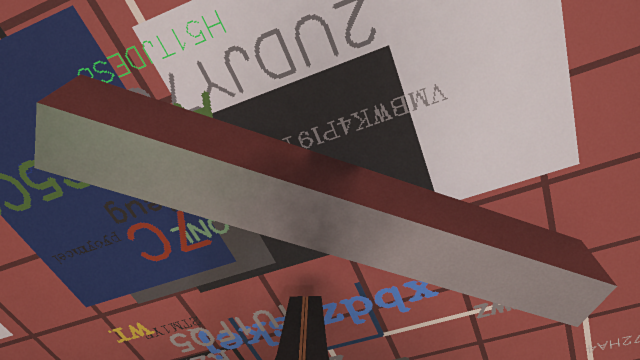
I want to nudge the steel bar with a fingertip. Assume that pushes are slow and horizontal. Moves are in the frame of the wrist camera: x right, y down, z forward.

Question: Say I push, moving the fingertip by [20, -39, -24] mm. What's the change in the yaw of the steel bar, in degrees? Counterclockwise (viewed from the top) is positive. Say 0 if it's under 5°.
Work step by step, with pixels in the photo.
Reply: The push goes from [306, 311] to [378, 190].
In the photo, it goes mostly up.
The center of mass is at [345, 209]. Projected to the push's height, it's at [346, 219].
The push's line passes right of the center of mass.
Pushing up, right of the center of mass, turns it counterclockwise.
Answer: 20

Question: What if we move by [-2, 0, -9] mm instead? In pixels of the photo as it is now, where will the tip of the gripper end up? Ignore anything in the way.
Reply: [297, 319]

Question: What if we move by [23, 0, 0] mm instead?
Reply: [378, 311]

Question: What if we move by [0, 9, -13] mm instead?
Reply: [305, 355]

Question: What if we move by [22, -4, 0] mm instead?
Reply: [375, 300]

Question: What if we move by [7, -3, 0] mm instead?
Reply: [328, 303]
